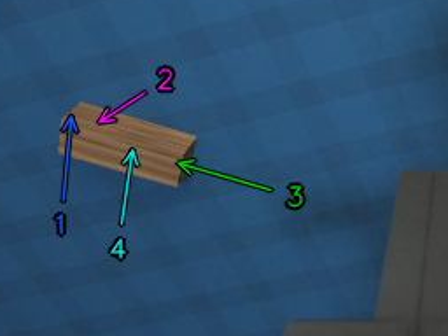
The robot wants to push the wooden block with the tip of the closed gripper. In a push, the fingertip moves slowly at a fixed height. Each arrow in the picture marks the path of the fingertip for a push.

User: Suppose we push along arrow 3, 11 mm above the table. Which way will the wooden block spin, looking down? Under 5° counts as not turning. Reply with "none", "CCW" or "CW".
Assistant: none
